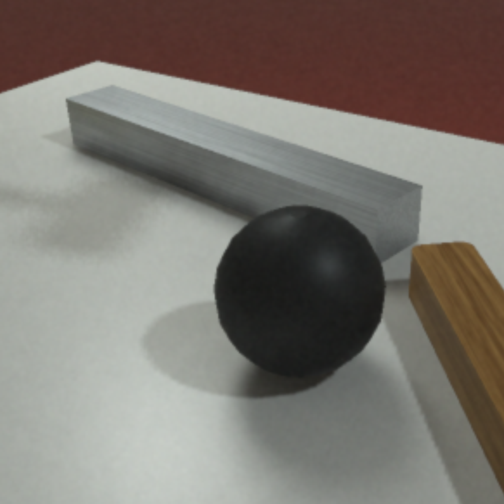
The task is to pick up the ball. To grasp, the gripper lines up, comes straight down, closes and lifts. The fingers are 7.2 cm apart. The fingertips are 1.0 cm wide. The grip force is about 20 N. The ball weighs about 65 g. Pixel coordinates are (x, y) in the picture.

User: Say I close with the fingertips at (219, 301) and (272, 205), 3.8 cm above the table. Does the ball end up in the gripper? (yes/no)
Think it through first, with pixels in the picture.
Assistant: Way in: clear.
The fingers overlap it by 1.6 cm from their tips.
They only catch its edge, so the first finger pushes it aside.
Answer: no
